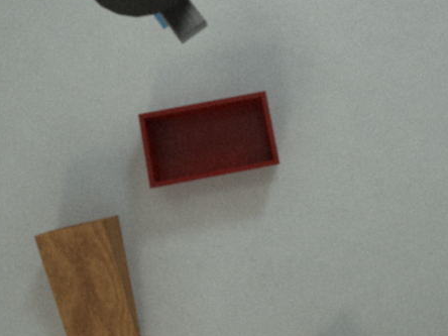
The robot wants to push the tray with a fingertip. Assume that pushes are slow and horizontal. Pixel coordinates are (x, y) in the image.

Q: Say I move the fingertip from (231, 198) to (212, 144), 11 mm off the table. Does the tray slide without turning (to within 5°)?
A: Yes
